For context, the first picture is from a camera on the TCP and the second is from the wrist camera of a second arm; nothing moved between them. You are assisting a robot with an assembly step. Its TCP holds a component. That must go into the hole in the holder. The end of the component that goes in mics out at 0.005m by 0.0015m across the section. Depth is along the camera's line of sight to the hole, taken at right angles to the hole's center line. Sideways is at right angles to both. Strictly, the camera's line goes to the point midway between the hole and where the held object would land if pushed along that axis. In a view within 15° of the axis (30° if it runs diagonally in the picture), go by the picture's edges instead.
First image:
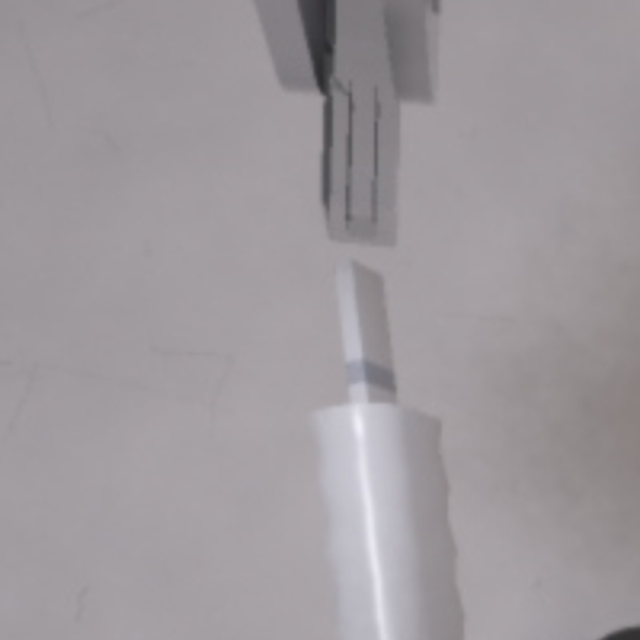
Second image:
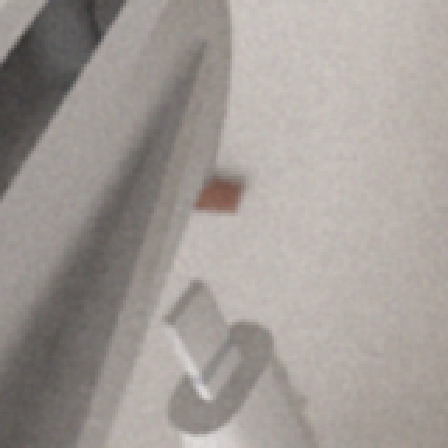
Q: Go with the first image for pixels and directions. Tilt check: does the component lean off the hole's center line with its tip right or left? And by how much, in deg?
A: 8° left

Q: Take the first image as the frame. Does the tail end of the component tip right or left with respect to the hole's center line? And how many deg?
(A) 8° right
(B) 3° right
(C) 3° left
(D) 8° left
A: A

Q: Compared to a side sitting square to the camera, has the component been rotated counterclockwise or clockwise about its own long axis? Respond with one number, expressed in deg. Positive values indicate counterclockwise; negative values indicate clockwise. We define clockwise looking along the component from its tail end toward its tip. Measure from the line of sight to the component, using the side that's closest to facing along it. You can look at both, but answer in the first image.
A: 28

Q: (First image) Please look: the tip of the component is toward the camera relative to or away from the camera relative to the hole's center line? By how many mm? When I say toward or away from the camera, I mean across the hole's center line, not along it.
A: 11.1 mm toward

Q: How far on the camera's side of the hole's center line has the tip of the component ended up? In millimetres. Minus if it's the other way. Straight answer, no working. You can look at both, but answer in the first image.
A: 11.1

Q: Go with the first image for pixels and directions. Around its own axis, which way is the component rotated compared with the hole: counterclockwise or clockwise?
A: counterclockwise

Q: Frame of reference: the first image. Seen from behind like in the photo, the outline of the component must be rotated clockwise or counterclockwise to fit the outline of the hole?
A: clockwise

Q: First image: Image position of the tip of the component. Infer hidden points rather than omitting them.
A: (358, 268)

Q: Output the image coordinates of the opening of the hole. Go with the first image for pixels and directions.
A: (360, 228)

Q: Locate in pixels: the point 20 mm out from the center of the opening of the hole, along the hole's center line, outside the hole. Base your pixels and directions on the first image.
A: (354, 455)

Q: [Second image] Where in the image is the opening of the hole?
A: (188, 153)

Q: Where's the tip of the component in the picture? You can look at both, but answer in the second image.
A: (183, 301)

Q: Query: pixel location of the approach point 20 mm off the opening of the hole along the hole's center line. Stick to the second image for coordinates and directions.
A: (220, 282)

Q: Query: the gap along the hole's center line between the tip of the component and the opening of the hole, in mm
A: 7.3

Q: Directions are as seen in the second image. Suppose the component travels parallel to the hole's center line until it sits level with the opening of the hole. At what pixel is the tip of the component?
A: (169, 251)

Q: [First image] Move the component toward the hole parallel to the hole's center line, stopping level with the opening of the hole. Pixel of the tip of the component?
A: (361, 179)
